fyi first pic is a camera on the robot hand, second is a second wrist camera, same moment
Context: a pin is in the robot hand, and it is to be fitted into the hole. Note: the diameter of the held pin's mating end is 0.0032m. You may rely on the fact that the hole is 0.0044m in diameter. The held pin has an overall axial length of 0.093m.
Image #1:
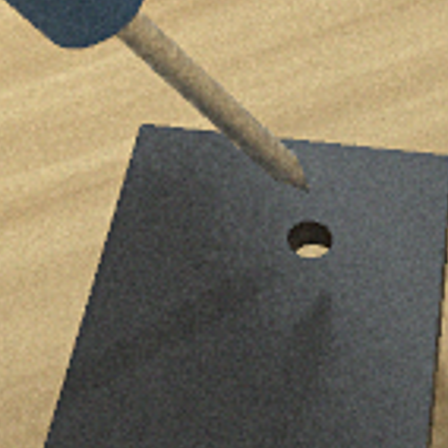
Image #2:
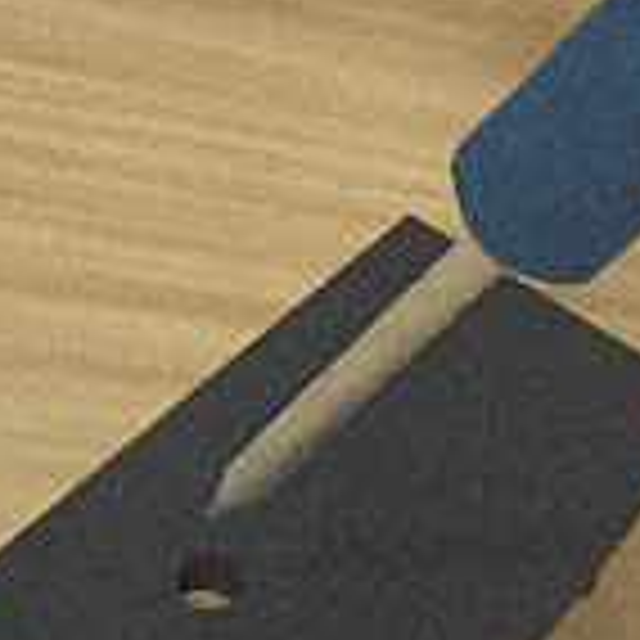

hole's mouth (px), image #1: (309, 238)
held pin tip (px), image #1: (308, 189)
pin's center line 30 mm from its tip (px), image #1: (135, 29)
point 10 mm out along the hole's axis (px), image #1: (297, 176)
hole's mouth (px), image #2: (210, 581)
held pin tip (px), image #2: (211, 515)
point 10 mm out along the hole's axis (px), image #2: (229, 490)
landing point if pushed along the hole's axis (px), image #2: (197, 582)
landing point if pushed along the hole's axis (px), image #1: (316, 234)
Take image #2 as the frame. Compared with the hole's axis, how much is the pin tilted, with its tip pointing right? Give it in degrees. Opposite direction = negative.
-24
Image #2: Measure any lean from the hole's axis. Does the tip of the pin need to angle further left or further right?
Further right
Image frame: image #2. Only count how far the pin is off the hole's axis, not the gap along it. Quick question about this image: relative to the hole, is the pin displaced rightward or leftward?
It's displaced leftward.
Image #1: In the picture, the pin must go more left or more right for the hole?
More left
